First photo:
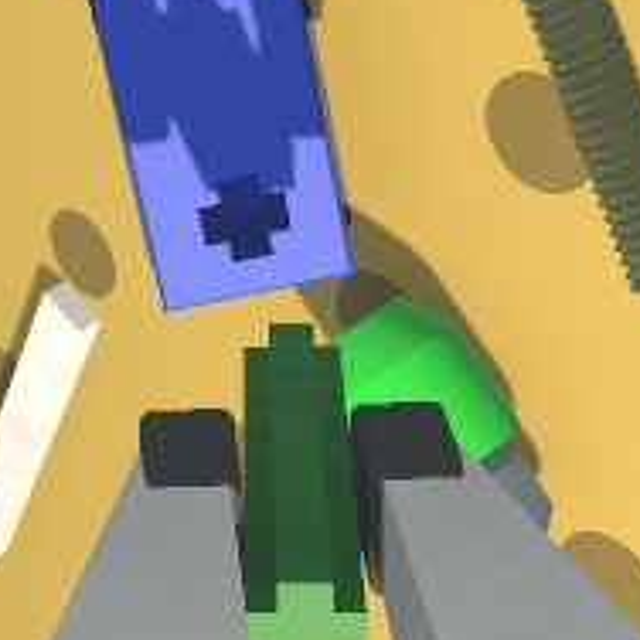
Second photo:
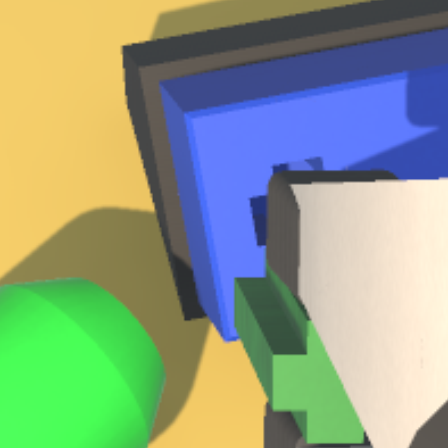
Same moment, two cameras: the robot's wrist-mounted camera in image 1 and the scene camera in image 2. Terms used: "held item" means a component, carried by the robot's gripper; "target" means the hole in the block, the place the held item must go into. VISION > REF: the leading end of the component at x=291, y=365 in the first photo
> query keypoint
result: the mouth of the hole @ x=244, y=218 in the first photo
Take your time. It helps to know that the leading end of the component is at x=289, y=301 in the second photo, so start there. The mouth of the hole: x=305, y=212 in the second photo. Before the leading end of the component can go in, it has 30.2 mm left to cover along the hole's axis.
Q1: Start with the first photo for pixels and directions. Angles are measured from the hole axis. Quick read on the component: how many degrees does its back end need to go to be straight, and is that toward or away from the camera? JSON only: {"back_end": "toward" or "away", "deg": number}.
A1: {"back_end": "toward", "deg": 3.6}
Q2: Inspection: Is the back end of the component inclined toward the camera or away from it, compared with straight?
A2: The back end is inclined 3.6° away from the camera.
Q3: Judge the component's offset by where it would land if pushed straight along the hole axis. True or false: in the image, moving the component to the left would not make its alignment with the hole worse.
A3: True
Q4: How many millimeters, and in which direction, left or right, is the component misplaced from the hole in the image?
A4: 2.2 mm, right
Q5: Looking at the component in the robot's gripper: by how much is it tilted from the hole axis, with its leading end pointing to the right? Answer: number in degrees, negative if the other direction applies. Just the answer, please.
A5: 4.3
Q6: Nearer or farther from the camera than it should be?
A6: farther
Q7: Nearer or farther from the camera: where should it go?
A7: nearer
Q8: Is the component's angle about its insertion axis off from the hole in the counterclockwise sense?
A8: No.
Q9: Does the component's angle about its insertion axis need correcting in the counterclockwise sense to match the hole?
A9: Yes.
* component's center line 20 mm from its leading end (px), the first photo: x=296, y=462
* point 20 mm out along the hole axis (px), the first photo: x=255, y=279
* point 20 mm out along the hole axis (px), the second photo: x=336, y=249
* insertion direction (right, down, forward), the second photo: [-0.27, -0.24, 0.93]
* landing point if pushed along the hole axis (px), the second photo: x=245, y=243
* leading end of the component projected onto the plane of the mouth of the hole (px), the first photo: x=270, y=264
